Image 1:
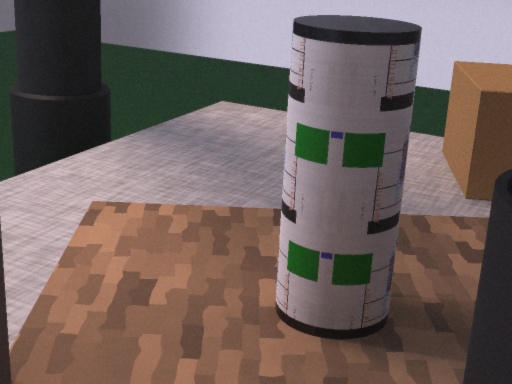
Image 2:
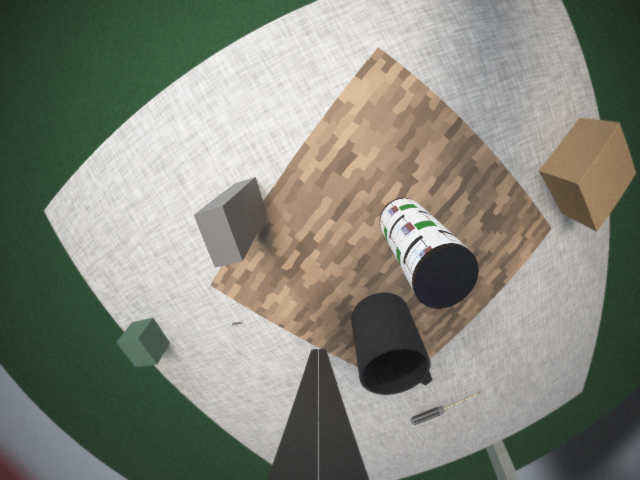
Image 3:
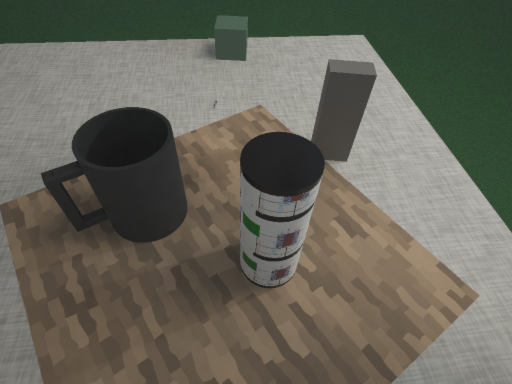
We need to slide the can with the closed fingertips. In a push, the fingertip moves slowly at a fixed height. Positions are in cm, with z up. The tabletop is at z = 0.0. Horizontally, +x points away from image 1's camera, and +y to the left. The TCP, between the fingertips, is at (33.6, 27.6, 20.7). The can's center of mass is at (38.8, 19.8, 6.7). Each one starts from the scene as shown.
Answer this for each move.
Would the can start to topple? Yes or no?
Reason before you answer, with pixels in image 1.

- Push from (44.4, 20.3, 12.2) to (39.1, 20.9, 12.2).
Center of mass: (343, 176)
Path: (329, 33) to (327, 50)
The push is 12.2 cm up, and the edge of the base is 2.6 cm past the center of mass.
Tipping takes table friction over about 0.2, and most tables have more.
Answer: Yes

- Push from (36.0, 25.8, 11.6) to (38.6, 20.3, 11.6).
Center of mass: (343, 176)
Path: (207, 72) to (340, 66)
The push is 11.6 cm up, and the edge of the base is 2.6 cm past the center of mass.
Tipping takes table friction over about 0.2, and most tables have more.
Answer: Yes
